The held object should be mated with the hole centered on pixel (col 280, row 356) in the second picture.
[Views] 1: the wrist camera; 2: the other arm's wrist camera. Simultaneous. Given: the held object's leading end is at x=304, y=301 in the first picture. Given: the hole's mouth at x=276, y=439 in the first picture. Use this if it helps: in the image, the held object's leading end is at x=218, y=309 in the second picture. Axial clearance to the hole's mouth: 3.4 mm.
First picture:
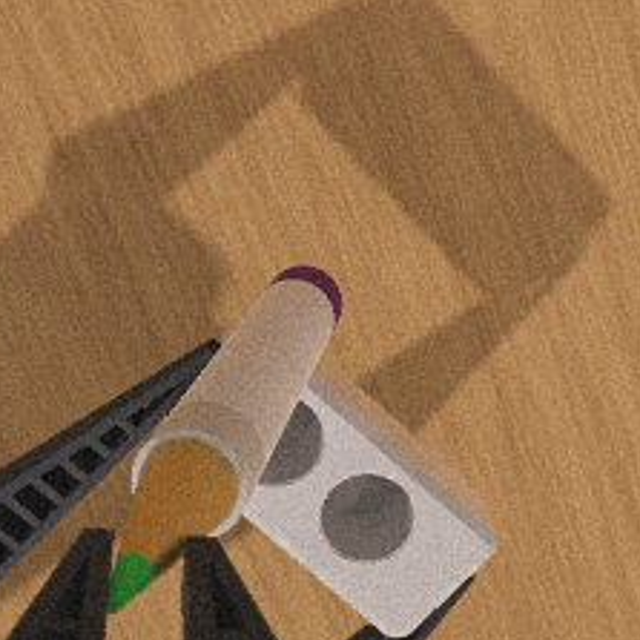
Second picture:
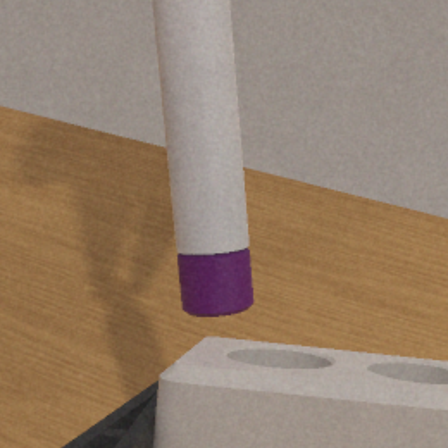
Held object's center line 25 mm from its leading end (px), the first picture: x=283, y=335
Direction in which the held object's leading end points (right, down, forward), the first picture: [0.21, -0.23, 0.95]
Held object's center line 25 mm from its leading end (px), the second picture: x=207, y=188
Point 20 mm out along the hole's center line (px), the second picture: x=291, y=244
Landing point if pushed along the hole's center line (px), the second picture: x=217, y=325
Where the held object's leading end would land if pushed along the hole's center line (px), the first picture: x=304, y=297
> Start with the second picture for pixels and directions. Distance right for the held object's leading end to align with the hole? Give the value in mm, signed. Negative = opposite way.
12
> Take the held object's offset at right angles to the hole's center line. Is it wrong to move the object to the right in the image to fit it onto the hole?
No
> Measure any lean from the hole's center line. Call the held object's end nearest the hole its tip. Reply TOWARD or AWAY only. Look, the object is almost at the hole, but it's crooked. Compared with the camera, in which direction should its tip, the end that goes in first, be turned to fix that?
TOWARD
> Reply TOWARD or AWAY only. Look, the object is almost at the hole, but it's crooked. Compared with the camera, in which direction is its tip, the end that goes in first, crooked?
AWAY
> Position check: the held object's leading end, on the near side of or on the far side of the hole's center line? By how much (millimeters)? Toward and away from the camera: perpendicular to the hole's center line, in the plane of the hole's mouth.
27 mm to the far side
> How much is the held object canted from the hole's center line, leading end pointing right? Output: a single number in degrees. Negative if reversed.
10
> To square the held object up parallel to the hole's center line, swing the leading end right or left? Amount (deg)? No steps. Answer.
10° left
